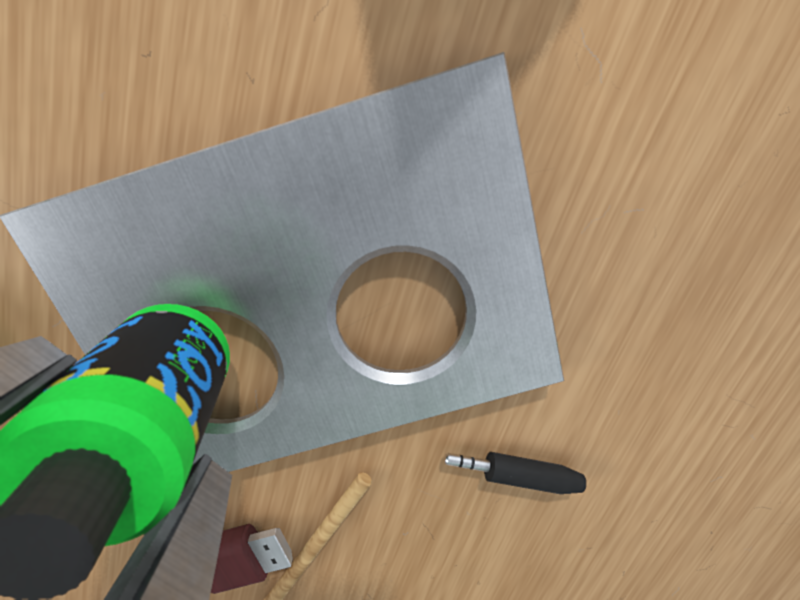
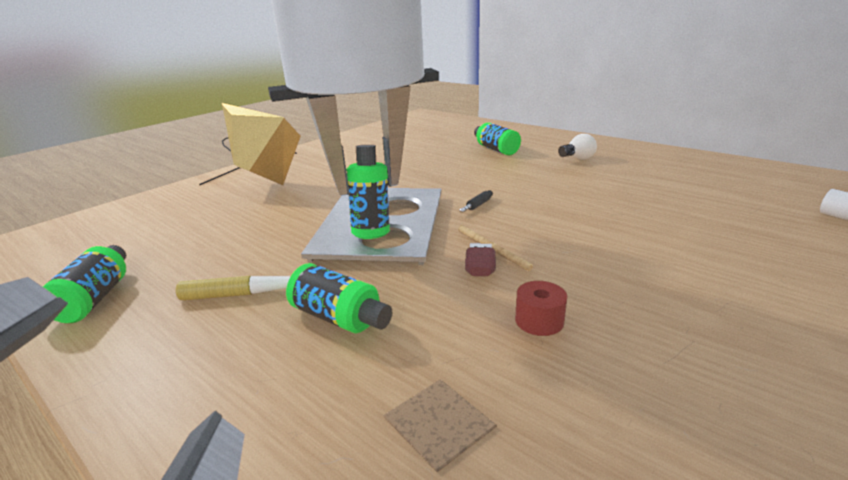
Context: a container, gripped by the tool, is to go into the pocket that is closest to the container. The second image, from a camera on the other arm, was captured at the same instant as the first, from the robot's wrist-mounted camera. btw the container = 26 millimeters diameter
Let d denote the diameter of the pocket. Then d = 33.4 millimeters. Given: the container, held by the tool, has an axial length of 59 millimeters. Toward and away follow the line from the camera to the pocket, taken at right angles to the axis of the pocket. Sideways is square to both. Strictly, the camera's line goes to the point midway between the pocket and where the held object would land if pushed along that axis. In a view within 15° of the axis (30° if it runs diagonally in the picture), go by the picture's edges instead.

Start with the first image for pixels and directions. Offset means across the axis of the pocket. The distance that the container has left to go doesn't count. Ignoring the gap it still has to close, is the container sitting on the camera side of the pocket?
Yes
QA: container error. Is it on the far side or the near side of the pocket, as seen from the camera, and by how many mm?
Near side, 2 mm
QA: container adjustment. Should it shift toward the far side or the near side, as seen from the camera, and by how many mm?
Far side, 2 mm
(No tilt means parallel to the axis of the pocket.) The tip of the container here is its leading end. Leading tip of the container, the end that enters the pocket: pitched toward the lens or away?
Away
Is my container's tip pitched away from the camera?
Yes.
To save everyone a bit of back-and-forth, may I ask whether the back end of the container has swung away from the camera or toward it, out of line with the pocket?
Toward
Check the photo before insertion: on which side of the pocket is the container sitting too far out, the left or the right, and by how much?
The left, 10 mm
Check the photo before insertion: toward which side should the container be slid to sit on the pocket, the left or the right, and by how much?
The right, 10 mm
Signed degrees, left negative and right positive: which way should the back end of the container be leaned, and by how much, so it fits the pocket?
-4.9°
